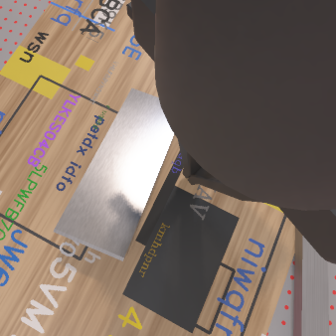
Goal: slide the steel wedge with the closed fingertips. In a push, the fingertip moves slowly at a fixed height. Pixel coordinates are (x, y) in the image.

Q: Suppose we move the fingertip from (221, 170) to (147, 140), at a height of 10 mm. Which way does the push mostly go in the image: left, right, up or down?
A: left

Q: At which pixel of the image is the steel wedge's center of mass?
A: (119, 183)

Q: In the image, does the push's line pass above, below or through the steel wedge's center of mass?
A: Above it

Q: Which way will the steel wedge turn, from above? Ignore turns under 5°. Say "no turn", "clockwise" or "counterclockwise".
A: counterclockwise
